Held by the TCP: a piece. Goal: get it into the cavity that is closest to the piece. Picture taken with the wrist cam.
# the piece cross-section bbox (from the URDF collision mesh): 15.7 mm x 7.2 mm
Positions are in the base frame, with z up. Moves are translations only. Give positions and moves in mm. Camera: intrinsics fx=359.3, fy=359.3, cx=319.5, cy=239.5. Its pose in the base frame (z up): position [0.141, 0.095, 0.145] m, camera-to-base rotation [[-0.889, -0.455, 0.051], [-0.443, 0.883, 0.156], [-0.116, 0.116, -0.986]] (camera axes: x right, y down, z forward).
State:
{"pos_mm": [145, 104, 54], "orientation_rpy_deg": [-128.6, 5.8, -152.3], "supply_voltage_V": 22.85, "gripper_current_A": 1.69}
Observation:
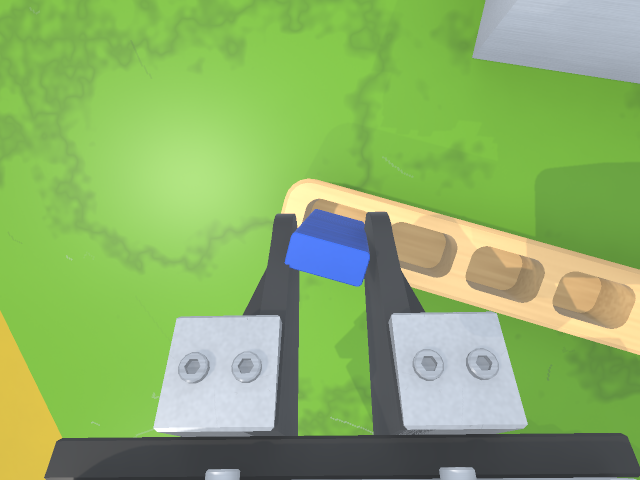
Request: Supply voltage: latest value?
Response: 22.85 V
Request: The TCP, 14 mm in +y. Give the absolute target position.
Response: [145, 118, 54]
